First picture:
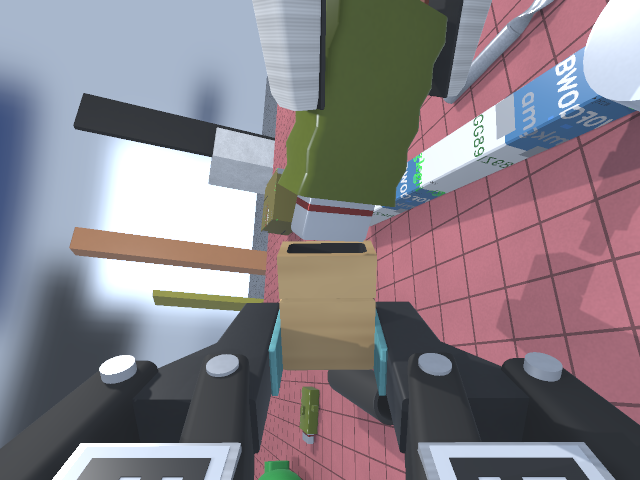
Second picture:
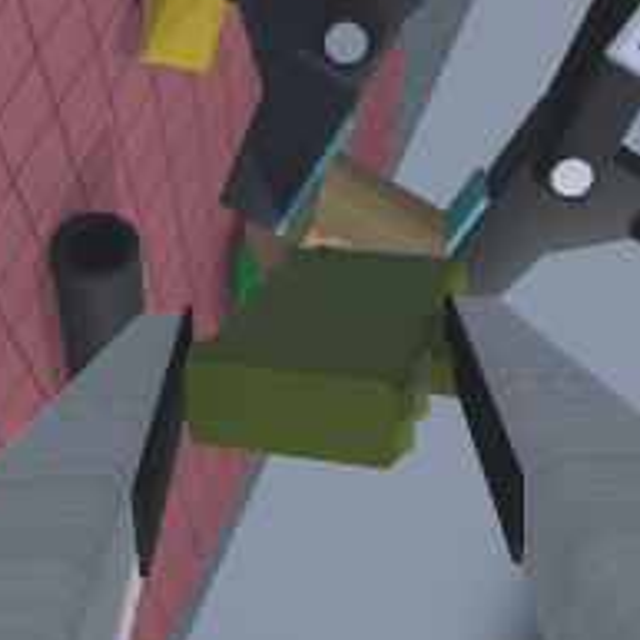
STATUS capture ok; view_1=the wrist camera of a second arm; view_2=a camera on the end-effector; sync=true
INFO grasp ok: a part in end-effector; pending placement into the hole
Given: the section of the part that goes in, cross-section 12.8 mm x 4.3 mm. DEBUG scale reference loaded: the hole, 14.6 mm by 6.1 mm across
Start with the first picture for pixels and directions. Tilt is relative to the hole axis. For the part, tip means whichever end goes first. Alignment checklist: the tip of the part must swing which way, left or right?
right
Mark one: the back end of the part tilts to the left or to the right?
right
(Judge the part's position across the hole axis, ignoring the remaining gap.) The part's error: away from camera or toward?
Toward the camera.
